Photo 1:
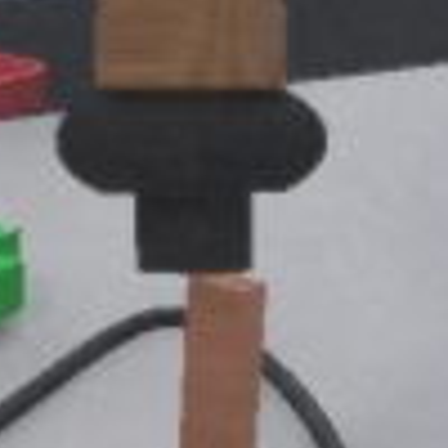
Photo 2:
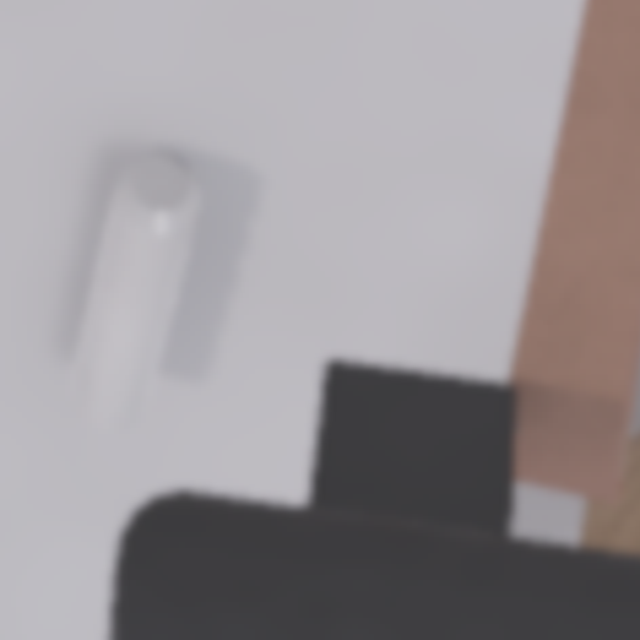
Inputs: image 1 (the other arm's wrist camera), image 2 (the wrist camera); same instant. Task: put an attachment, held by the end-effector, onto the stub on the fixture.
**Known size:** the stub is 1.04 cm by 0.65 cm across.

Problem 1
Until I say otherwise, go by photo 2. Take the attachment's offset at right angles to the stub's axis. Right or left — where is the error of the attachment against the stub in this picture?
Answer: Left

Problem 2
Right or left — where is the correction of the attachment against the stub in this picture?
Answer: Right

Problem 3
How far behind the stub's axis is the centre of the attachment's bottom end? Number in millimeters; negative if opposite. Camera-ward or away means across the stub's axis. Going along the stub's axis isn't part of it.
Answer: 0.7

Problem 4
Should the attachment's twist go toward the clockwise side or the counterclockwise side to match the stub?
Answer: counterclockwise

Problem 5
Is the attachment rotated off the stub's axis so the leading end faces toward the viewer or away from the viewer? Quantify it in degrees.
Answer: away, 13 degrees

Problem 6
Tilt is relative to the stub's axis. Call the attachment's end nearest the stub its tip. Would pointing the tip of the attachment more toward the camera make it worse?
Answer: No

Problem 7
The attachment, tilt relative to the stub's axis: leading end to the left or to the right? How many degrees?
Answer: left, 8 degrees

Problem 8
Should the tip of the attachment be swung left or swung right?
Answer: It should be swung right.

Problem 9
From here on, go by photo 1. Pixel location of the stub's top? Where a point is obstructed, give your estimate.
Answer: (227, 279)

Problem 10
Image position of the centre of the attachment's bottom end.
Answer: (194, 271)

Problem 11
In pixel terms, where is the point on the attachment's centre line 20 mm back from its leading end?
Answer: (192, 138)

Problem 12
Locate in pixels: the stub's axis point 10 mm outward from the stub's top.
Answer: (230, 217)

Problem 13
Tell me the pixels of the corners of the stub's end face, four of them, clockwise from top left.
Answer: (187, 276), (213, 266), (267, 282), (241, 292)

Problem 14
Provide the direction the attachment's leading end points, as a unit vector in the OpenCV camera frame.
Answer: [0.01, 1.00, 0.08]

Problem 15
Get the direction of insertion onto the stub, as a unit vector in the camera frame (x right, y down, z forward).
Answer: [-0.08, 0.94, 0.32]

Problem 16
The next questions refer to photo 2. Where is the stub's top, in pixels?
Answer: (563, 441)

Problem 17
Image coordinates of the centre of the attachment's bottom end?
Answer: (408, 463)

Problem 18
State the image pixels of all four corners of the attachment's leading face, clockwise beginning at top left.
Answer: (324, 352), (519, 379), (489, 571), (301, 544)

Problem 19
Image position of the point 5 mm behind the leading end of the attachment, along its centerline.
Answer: (402, 542)

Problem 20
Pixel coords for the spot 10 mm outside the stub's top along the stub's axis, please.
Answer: (531, 620)

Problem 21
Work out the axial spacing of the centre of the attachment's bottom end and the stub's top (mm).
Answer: 3.3 mm

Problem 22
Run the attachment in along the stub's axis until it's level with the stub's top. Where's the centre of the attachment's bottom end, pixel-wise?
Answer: (421, 408)

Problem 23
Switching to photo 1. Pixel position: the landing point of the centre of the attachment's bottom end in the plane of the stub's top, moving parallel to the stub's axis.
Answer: (193, 292)
